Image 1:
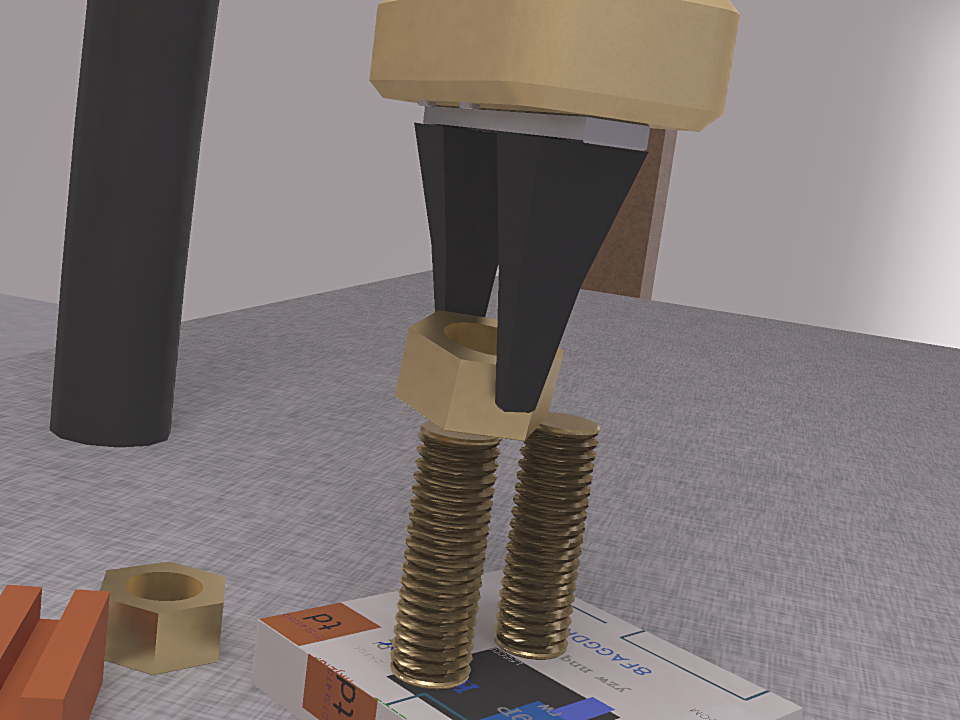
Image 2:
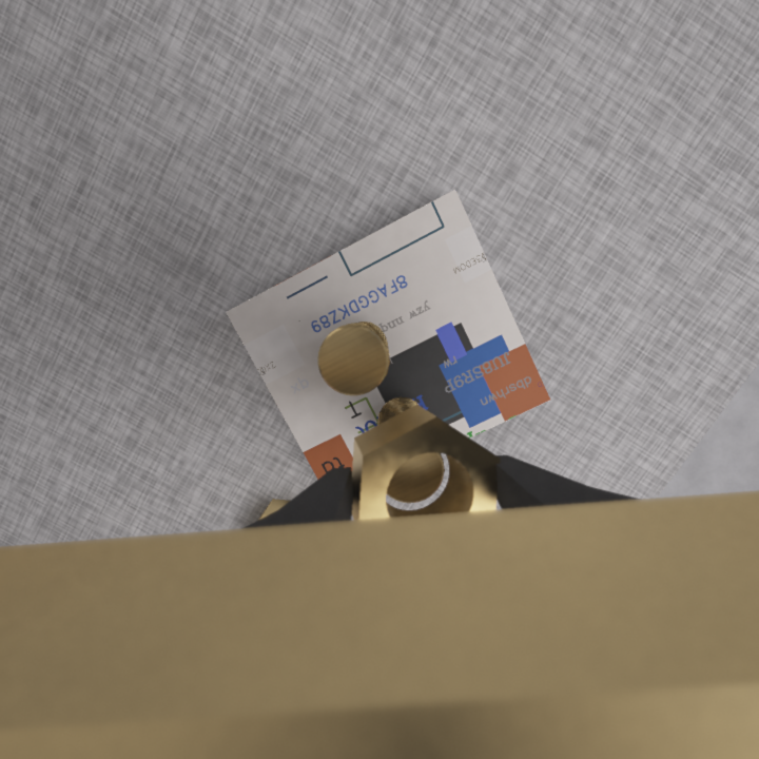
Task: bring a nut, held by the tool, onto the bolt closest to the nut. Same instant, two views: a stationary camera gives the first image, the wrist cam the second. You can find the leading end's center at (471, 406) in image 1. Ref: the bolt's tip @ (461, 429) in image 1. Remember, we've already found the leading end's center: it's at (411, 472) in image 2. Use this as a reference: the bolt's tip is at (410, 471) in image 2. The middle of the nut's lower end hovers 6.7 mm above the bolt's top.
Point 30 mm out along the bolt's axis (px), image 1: (475, 324)
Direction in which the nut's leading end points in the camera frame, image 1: [-0.22, 0.92, 0.33]
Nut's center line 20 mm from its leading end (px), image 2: (430, 496)
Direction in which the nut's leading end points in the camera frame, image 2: [-0.16, -0.11, 0.98]
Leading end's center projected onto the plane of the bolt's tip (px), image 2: (410, 465)
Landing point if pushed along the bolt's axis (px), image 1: (468, 430)
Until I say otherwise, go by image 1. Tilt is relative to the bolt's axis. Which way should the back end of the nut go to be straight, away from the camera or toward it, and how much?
Away from the camera, 9.4 degrees.
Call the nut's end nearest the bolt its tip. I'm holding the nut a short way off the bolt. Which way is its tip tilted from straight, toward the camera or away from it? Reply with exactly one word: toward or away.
away
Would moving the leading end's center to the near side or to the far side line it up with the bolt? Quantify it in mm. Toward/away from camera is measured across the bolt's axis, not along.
Near side, 0.5 mm
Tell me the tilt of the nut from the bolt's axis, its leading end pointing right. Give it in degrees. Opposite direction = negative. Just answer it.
-5.5
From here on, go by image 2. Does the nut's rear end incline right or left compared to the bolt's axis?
Right
